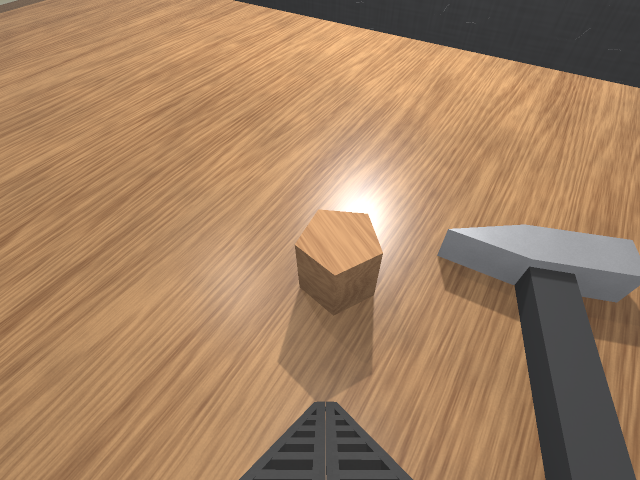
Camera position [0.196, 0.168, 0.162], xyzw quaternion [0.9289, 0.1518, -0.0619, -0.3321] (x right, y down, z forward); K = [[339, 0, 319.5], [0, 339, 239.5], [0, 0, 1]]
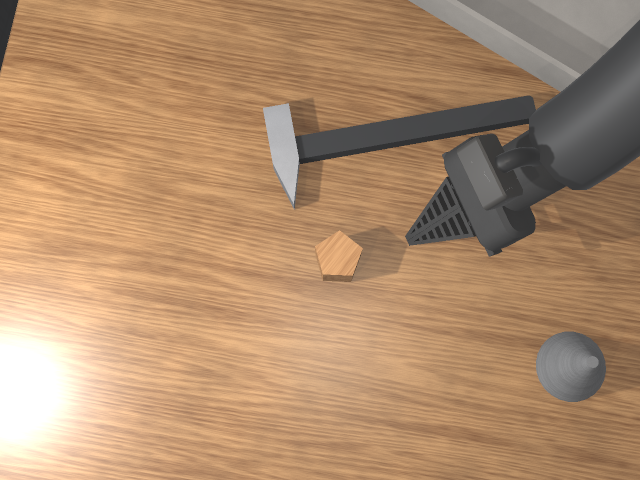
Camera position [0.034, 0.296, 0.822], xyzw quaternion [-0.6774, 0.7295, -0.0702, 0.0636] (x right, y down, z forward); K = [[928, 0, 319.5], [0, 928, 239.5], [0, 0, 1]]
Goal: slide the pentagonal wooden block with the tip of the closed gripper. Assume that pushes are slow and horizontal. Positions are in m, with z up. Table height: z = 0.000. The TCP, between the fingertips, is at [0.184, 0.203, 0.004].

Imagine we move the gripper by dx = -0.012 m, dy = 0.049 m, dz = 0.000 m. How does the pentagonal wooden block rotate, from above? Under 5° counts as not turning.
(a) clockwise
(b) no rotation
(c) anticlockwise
b

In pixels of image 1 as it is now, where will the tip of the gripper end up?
[333, 302]

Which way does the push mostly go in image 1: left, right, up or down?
up

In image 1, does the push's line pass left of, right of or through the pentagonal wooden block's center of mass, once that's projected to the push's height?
Through it

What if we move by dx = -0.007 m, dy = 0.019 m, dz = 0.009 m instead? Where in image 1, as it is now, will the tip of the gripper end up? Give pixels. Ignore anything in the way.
[324, 352]

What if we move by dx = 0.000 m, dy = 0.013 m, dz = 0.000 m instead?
[334, 376]
